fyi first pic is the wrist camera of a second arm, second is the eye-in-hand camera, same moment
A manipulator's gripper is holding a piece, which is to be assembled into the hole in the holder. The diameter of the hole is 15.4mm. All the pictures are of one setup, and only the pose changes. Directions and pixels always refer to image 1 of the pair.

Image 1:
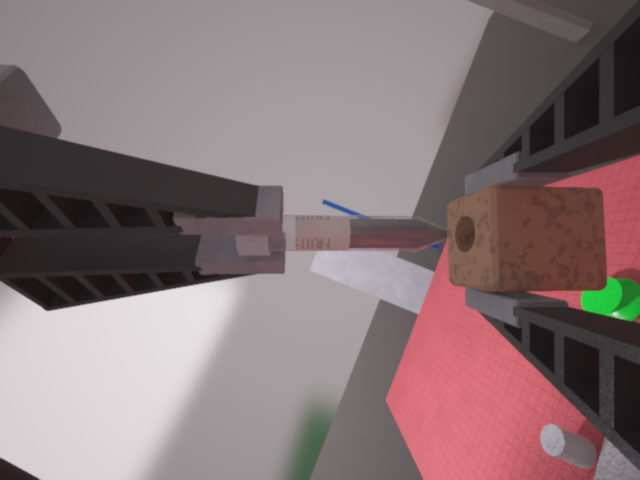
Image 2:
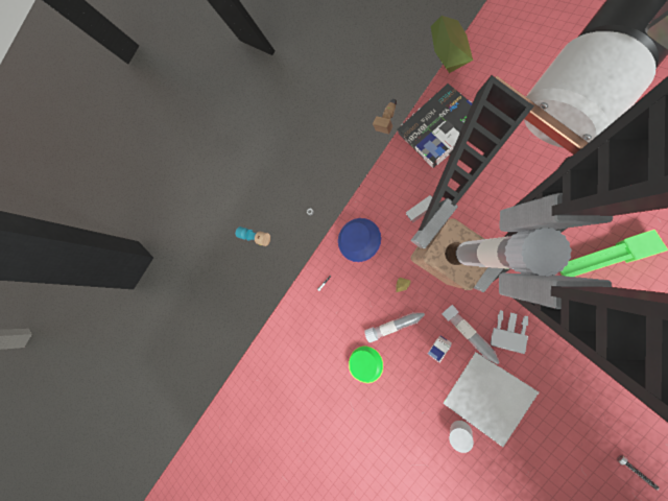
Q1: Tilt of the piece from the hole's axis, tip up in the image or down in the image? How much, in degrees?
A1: 0°

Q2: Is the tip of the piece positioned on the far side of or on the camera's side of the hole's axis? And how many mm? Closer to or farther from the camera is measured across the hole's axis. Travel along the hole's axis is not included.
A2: 0.0 mm

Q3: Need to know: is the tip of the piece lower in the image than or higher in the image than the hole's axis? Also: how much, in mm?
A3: 0.0 mm
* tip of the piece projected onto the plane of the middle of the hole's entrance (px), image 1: (464, 234)

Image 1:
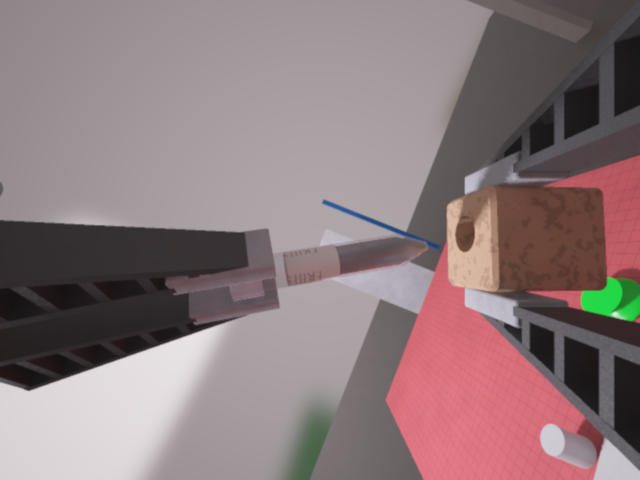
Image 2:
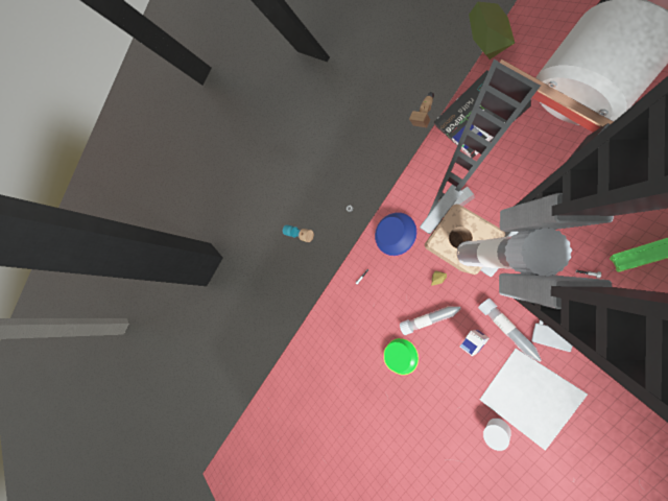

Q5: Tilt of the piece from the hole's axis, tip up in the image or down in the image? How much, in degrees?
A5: 9° up

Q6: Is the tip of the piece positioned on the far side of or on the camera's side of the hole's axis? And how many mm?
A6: 9.5 mm to the far side

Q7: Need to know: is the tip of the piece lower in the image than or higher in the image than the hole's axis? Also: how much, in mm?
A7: 5.2 mm lower
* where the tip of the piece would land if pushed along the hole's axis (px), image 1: (452, 245)
